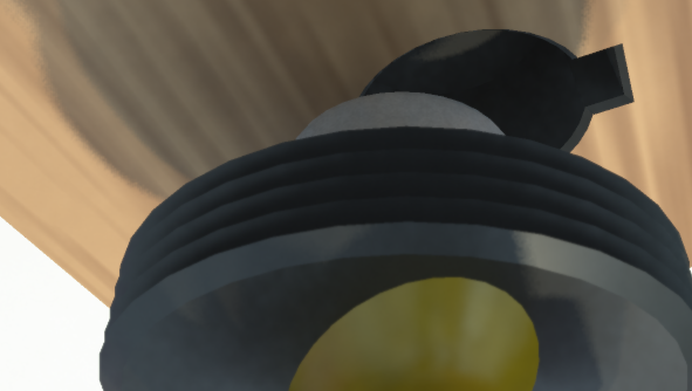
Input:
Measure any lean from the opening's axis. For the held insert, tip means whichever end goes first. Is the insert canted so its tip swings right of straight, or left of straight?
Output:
Right

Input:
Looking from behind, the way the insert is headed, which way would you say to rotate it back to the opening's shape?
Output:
Counterclockwise.

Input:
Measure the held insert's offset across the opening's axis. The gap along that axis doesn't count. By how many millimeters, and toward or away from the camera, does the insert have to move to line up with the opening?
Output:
2 mm away from the camera.

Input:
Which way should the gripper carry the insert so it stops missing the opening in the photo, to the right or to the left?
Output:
It should carry it to the right.

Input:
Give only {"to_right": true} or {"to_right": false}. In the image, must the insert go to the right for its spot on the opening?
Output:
{"to_right": true}

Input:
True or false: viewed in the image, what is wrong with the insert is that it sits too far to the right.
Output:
False
